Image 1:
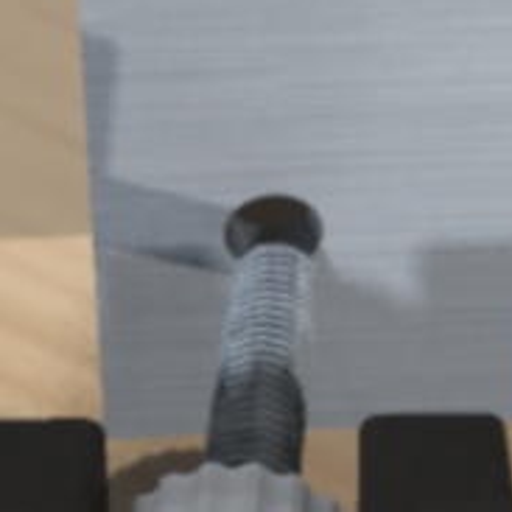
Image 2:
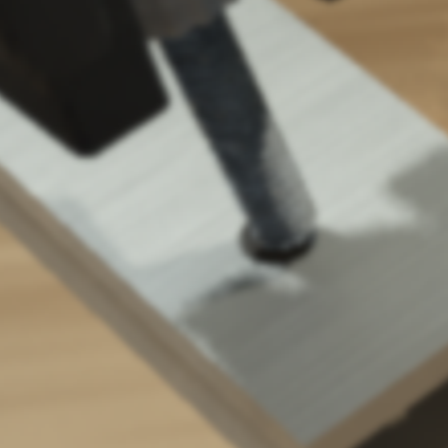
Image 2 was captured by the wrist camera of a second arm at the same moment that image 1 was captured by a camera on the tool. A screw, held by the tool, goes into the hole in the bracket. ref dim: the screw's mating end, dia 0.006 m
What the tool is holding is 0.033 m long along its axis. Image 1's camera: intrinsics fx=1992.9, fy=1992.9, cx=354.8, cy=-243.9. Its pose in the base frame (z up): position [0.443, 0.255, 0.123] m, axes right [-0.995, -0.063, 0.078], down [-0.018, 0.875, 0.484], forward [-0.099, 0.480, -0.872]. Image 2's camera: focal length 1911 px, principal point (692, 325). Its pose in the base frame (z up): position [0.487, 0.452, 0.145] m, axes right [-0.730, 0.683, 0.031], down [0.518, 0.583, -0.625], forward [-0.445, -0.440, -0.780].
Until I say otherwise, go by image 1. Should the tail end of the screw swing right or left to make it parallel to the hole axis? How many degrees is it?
right, 6°

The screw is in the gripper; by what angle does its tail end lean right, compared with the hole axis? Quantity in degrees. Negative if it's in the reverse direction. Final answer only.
-6

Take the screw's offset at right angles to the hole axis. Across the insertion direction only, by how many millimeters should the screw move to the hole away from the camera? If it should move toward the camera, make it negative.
-1.5 mm

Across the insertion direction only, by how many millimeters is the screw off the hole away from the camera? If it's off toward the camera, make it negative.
+1.5 mm

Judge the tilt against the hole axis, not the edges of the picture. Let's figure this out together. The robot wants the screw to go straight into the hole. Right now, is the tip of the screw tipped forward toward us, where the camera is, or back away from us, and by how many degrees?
Back away from us, 9 degrees.
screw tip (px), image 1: (276, 279)
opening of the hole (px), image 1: (273, 233)
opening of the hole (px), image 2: (278, 236)
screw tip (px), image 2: (285, 223)
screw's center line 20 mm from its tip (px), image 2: (202, 49)
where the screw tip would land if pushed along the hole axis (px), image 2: (289, 245)
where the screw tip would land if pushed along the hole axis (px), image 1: (274, 249)

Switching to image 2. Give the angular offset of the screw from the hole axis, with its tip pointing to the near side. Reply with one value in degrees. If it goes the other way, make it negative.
4

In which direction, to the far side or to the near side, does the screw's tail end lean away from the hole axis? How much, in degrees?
far side, 4°
